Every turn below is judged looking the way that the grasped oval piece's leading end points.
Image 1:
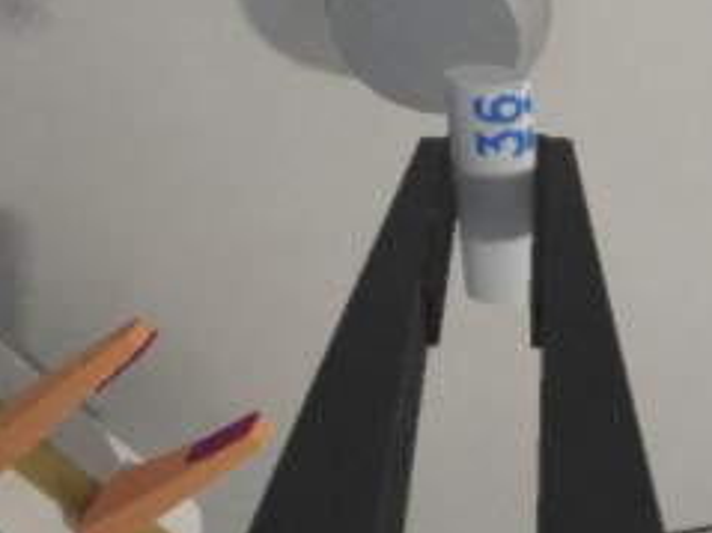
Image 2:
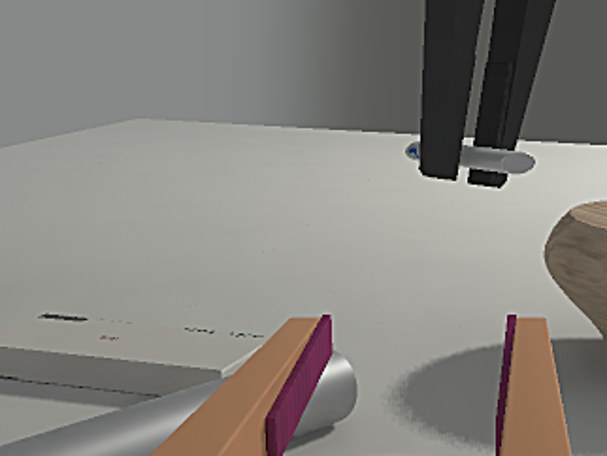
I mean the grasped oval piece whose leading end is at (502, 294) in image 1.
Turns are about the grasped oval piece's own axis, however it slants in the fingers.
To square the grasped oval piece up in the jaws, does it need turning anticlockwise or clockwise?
anticlockwise
